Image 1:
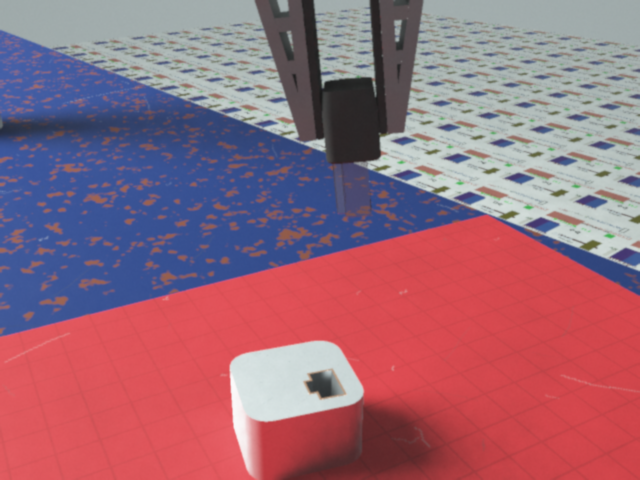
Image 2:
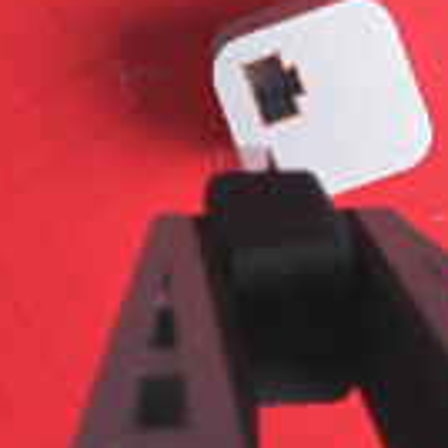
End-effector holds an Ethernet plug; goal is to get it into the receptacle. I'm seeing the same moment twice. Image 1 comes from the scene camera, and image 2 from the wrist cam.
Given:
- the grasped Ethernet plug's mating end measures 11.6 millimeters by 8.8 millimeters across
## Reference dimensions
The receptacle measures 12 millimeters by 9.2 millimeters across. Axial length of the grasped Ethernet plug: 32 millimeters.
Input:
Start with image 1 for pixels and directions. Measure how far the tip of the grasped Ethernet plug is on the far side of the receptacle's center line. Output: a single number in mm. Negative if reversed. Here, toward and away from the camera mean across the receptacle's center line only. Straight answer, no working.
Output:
0
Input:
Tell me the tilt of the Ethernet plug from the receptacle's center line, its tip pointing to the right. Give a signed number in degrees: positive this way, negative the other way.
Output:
6
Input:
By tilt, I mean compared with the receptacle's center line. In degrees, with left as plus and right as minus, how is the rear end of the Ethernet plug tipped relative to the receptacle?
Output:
+6°
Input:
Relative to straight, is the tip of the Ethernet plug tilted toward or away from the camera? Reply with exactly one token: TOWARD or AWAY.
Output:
TOWARD
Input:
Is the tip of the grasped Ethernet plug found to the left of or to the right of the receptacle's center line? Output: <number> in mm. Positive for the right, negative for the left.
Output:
8
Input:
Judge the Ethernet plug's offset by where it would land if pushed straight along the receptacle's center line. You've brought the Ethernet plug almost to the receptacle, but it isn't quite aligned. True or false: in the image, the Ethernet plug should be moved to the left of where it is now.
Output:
True
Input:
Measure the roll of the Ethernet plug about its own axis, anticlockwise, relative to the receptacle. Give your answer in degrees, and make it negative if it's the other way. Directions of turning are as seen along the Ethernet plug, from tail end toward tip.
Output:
-20
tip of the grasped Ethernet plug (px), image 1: [358, 209]
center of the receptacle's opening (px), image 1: [326, 383]
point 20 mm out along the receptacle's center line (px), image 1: [326, 326]
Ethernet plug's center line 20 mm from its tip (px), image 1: [352, 134]
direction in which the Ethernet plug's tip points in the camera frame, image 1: [0.10, 0.92, 0.39]
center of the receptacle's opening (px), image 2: [271, 89]
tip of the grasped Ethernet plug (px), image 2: [242, 190]
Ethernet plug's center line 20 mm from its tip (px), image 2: [269, 263]
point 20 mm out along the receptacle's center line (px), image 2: [280, 117]
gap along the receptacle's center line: 57 mm
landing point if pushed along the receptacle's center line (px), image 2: [228, 87]
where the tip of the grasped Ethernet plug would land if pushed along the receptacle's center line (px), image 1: [354, 385]
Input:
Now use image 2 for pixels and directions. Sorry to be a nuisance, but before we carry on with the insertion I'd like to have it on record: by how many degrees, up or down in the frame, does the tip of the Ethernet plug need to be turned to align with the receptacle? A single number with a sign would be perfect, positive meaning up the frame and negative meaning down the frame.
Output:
-3°
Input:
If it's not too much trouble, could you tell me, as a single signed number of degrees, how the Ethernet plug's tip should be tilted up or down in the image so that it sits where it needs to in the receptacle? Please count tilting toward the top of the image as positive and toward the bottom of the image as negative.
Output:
-3°
